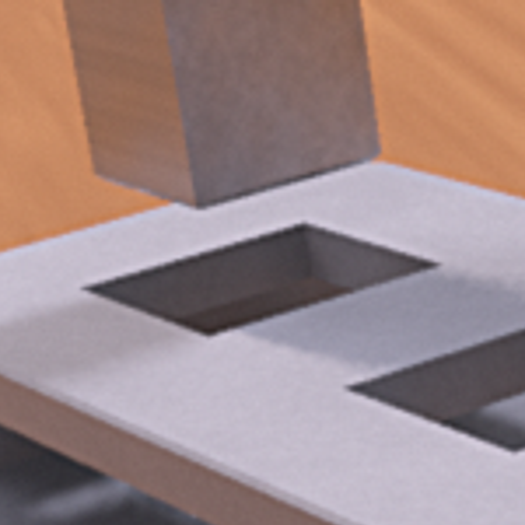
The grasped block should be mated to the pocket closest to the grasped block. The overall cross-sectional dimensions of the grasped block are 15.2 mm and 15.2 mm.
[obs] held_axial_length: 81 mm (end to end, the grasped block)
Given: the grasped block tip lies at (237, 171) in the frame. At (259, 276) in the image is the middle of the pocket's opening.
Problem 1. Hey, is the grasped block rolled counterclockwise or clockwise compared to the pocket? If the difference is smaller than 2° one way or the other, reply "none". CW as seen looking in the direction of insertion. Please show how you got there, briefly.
Across its leading end, its midline runs from (151, 195) to (320, 147)
Matched to the pocket, that would run from (151, 195) to (320, 147)
So it's rolled about 0°
Answer: none

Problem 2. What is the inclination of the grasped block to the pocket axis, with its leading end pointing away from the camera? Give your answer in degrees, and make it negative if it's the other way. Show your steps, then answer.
Leading end at (237, 171)
10 mm back along its center line: (214, 30)
If it were straight, that would be at (214, 30)
The difference has a component of 0.0 px farther from the camera
At about 2.86 px/mm, that's 0.0 / 2.86 = 0.0 mm
Its top leans asin(0.0 / 10) = 0° that way
Answer: 0

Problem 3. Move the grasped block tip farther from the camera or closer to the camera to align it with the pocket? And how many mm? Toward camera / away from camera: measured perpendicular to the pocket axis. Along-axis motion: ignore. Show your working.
Leading end at (237, 171), pocket at (259, 276)
Gap along the axis ≈ 8.0 mm
Pushed straight in, it lands at (255, 280)
Its miss has a component of 3.1 px closer to the camera
Scale that way ≈ 3.77 px/mm
Offset = 3.1 / 3.77 = 0.8 mm
Answer: 0.8 mm farther

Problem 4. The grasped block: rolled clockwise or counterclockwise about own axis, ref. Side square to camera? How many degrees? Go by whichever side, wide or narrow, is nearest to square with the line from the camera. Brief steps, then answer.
Across its leading end, its midline runs from (151, 195) to (320, 147)
Square to the camera, that would run from (139, 185) to (334, 156)
So it's rolled about 28° counterclockwise
Answer: 28° counterclockwise

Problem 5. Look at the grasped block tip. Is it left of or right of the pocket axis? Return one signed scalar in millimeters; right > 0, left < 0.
-0.3

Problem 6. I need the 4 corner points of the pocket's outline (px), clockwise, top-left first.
(78, 288), (304, 222), (444, 264), (208, 337)

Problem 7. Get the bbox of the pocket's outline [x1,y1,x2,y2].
[78, 222, 444, 337]

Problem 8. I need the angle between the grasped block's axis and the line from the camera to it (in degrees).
76

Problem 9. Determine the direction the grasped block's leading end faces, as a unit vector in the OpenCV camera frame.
[0.12, 0.88, 0.45]
